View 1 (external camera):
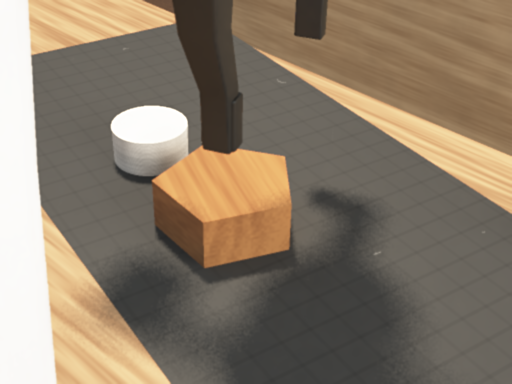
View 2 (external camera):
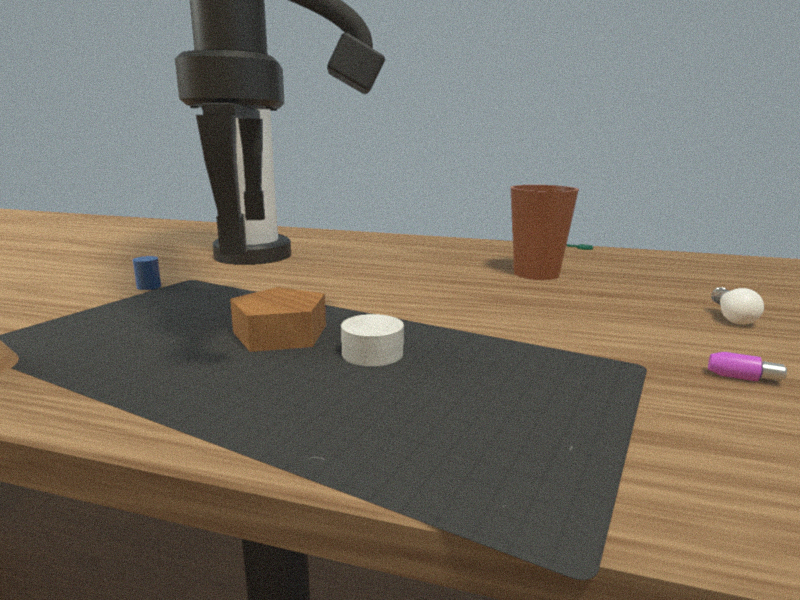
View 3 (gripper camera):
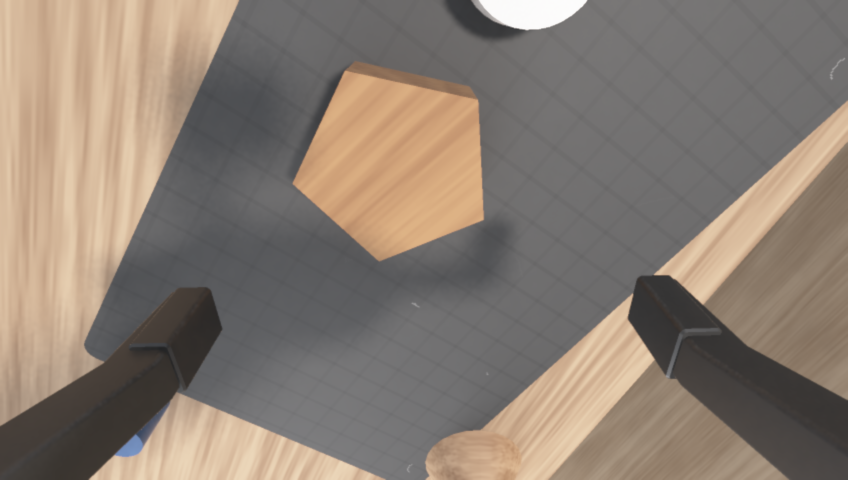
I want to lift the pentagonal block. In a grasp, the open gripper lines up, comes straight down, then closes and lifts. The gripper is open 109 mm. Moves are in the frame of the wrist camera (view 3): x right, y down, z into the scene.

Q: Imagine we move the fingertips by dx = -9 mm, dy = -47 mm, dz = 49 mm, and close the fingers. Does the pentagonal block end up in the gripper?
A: Yes.

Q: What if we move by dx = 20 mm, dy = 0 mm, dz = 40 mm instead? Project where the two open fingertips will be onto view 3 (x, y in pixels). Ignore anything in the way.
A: [327, 291] and [635, 283]

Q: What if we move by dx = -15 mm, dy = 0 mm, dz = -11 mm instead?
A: [130, 316] and [588, 304]
